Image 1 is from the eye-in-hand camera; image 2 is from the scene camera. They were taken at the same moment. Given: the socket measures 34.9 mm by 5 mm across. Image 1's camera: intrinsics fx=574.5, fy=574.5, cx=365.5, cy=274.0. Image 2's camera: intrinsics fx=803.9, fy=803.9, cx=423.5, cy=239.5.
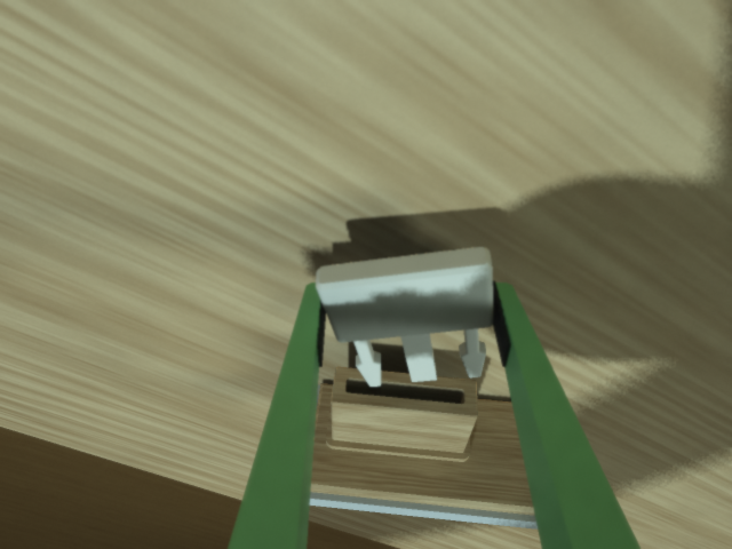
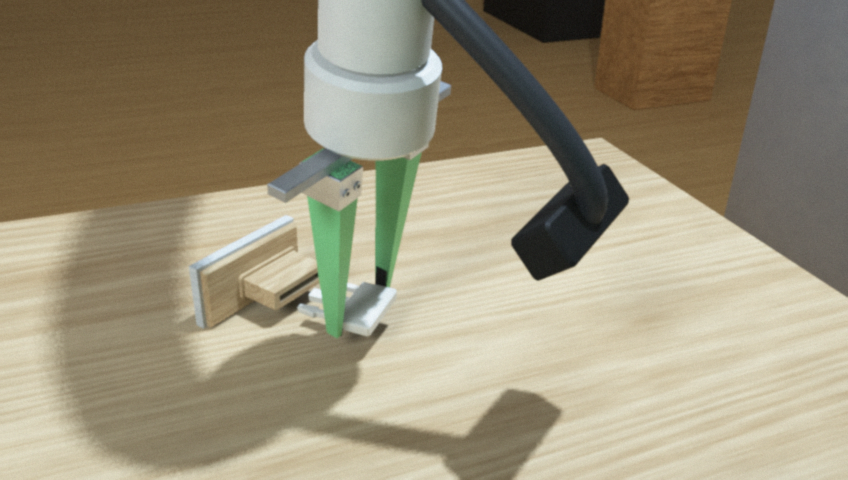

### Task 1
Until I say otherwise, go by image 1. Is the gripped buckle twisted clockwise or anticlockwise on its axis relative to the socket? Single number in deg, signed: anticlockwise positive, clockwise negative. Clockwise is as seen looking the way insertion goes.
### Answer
5
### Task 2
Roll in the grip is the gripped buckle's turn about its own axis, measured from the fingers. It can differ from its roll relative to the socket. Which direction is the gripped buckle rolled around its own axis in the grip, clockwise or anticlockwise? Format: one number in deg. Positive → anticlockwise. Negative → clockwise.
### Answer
0
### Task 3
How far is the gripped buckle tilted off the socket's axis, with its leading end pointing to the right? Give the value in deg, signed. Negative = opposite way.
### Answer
12
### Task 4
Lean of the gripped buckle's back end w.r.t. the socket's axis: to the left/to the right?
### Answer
Left
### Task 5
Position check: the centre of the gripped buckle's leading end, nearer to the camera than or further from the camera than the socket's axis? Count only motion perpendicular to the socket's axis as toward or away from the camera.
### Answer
Nearer
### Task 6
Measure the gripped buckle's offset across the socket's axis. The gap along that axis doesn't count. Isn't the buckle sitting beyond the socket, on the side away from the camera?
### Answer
No
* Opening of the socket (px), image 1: [404, 390]
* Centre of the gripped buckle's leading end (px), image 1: [424, 375]
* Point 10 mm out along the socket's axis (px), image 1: [407, 373]
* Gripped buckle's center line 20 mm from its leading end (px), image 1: [415, 334]
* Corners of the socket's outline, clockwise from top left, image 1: [346, 377], [464, 389], [464, 404], [344, 392]
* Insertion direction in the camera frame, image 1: [-0.03, 0.65, 0.76]
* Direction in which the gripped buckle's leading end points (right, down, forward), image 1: [0.18, 0.64, 0.75]
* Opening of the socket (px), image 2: [300, 286]
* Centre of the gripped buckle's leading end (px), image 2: [311, 294]
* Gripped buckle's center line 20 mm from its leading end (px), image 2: [342, 302]
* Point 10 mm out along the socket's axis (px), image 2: [313, 292]
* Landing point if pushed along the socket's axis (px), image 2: [295, 287]
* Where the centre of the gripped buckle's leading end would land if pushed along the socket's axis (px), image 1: [419, 397]
